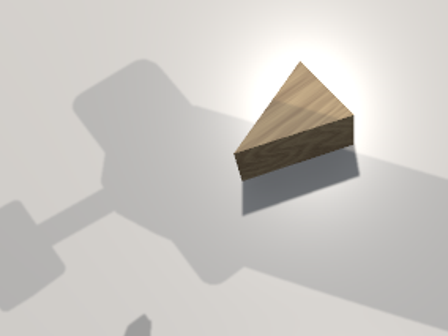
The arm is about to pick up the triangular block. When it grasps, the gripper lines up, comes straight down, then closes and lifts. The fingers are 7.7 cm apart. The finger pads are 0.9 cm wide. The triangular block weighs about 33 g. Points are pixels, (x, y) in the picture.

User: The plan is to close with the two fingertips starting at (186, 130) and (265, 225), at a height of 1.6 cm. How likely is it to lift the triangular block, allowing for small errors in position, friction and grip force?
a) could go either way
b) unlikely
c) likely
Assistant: b
